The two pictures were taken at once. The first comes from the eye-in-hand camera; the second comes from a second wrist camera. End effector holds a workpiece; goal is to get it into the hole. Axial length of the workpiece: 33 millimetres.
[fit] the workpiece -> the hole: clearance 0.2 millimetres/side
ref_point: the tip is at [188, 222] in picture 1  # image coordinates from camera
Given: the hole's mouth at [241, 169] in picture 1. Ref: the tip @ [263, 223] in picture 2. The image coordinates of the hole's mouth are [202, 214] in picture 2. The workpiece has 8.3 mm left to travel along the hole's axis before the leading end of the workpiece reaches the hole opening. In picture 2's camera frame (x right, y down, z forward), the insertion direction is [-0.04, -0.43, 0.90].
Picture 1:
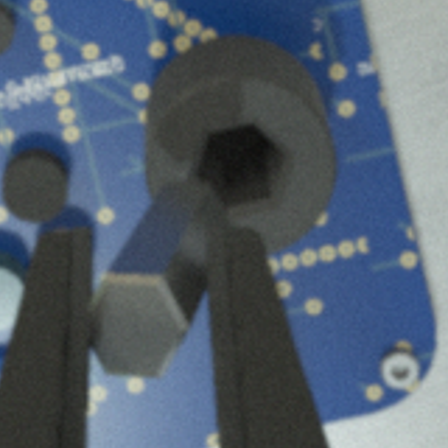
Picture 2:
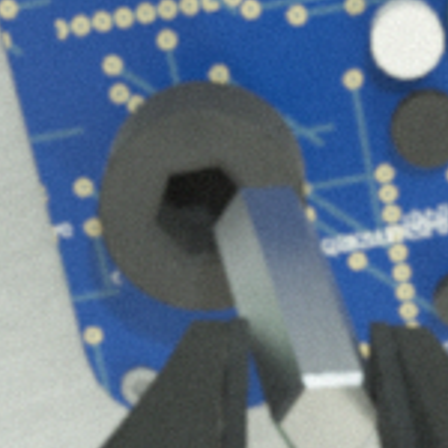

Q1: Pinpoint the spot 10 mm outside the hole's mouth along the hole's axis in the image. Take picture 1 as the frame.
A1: [247, 211]
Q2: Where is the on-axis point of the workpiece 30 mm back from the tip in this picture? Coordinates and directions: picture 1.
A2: [137, 318]
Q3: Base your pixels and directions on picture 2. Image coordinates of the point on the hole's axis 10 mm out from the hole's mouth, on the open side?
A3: [199, 247]
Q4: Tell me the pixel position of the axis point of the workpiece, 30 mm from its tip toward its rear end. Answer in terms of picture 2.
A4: [324, 404]
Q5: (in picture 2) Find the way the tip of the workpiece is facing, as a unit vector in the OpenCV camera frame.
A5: [-0.21, -0.59, 0.78]
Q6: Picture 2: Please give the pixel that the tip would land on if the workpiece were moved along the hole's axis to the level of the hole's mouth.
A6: [263, 197]
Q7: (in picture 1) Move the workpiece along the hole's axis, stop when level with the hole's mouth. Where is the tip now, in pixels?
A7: [185, 187]
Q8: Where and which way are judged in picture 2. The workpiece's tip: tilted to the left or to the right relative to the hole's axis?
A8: Left
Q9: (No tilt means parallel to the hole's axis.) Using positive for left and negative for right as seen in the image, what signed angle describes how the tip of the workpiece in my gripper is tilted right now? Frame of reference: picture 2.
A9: 10°
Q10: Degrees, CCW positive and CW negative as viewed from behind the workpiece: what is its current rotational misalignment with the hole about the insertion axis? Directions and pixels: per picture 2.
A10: -13°
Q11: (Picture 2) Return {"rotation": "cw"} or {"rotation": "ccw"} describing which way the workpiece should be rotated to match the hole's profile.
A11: {"rotation": "ccw"}
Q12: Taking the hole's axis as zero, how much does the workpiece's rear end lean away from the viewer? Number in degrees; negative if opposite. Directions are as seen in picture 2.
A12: +11
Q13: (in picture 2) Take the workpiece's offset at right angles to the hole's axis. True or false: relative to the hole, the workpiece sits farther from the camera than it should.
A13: False
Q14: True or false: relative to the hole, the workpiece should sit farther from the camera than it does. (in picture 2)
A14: True
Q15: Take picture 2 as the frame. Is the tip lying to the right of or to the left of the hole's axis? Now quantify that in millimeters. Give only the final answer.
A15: Right, 6 mm
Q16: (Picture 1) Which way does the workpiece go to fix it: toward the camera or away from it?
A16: Toward the camera, 1 mm.
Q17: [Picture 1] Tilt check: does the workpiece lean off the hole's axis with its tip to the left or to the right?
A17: Right
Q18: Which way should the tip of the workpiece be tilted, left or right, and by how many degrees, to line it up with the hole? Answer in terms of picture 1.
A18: Left, 9 degrees
